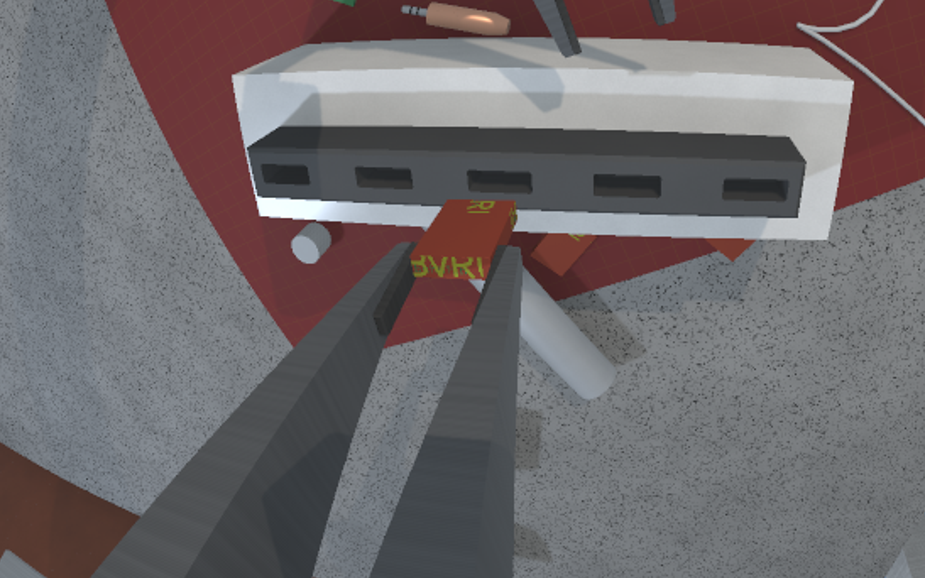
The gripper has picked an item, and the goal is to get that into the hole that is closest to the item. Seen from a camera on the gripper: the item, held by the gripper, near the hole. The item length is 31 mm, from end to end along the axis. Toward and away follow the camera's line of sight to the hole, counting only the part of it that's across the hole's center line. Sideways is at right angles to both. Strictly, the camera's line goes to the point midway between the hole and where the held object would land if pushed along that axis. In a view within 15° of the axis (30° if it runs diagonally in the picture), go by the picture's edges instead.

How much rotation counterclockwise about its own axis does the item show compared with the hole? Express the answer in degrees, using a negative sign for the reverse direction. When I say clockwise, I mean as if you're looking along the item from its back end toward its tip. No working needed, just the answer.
1
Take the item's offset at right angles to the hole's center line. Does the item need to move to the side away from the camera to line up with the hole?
Yes
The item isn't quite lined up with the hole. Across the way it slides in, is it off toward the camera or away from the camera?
toward
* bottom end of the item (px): (482, 209)
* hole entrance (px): (499, 182)
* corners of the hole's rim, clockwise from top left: (466, 169), (531, 171), (532, 194), (468, 191)
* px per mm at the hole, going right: 3.0
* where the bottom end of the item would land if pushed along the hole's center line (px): (502, 171)
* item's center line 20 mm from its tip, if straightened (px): (463, 245)
